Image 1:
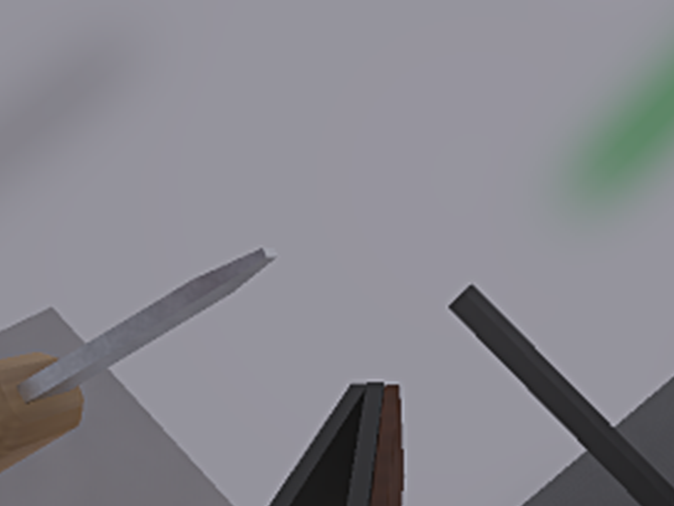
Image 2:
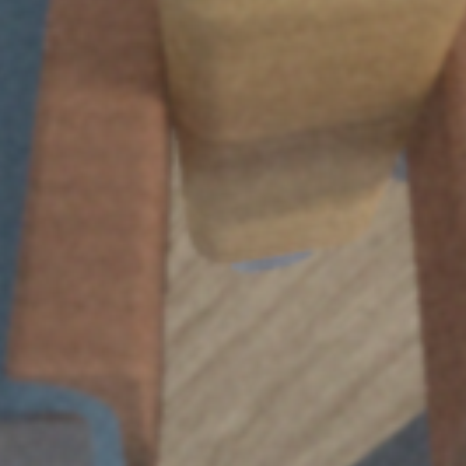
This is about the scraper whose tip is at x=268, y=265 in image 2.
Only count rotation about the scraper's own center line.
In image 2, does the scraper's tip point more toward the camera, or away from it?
Away
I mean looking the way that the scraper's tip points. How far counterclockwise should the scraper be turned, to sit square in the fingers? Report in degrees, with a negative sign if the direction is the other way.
-10
